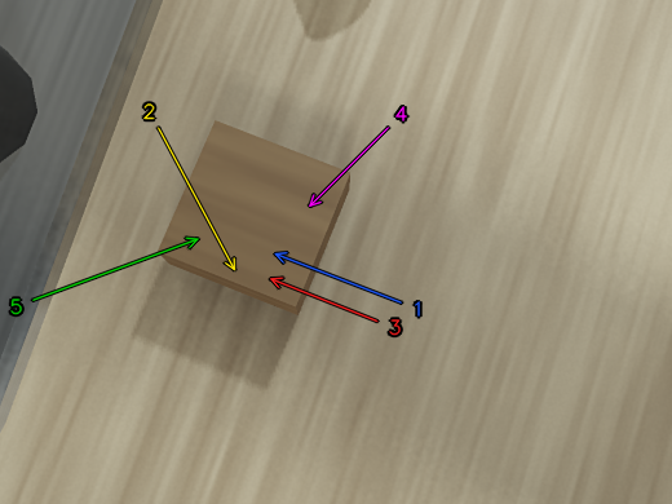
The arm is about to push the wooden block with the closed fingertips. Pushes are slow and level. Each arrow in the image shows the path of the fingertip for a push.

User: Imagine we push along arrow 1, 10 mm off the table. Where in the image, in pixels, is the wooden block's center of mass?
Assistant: (257, 219)

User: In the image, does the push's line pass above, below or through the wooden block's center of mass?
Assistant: Below it

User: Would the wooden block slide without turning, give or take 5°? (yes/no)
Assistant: no
